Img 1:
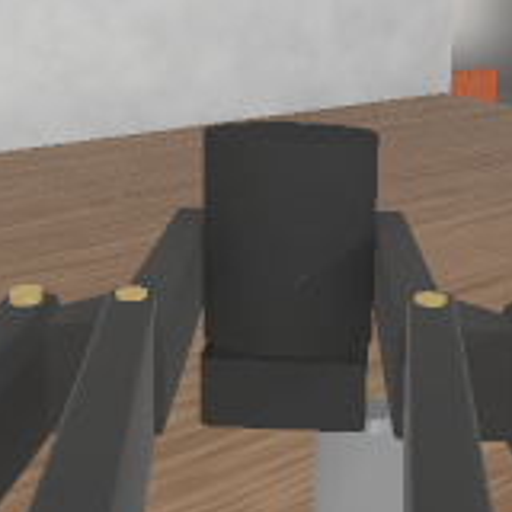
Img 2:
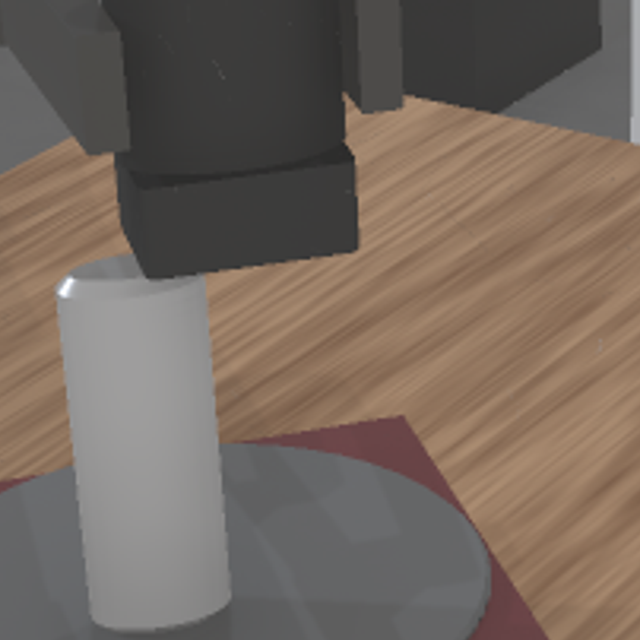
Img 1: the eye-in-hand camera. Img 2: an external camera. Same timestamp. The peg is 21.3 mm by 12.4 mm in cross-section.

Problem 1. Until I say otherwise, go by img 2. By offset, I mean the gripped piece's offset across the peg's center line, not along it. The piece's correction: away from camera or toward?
Toward the camera.
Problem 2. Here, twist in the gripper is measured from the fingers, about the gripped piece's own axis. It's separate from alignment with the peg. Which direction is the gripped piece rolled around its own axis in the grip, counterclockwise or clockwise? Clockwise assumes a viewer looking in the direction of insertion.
Clockwise
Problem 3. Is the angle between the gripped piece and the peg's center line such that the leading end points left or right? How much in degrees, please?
0 deg
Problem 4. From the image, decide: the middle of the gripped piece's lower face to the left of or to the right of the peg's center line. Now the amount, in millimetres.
Right, 15.8 mm
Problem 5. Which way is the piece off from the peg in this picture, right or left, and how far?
Right, 15.8 mm
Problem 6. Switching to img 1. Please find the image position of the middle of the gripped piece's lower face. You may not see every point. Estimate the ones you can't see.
(286, 402)
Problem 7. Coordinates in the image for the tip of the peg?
(370, 407)
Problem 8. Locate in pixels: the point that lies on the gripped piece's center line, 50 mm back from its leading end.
(290, 152)
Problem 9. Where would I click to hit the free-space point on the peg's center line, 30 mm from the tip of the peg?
(374, 261)
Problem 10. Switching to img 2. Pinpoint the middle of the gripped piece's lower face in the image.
(238, 237)
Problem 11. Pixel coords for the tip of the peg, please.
(128, 266)
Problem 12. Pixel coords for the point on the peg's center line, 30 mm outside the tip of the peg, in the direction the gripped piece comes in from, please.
(108, 61)
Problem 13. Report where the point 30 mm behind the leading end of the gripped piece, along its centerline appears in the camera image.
(223, 33)
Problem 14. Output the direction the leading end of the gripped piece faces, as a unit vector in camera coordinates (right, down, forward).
[0.03, 0.84, 0.55]
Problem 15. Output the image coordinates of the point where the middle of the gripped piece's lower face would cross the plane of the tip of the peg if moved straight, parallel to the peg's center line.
(239, 246)
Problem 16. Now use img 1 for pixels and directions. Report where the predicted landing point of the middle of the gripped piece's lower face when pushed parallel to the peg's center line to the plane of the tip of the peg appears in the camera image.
(286, 408)
